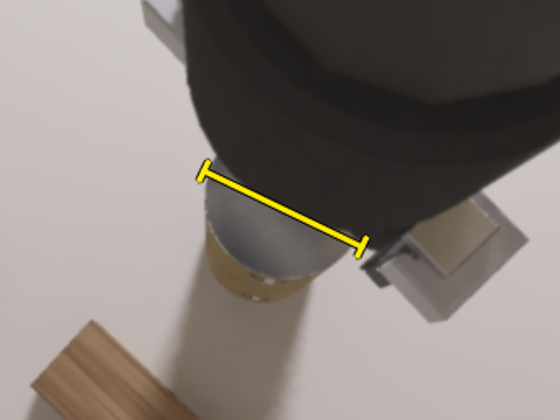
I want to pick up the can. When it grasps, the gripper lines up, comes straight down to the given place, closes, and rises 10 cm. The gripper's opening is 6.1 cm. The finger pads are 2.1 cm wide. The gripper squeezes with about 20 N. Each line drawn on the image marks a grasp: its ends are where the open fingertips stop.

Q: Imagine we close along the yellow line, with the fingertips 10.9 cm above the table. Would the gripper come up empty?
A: No.
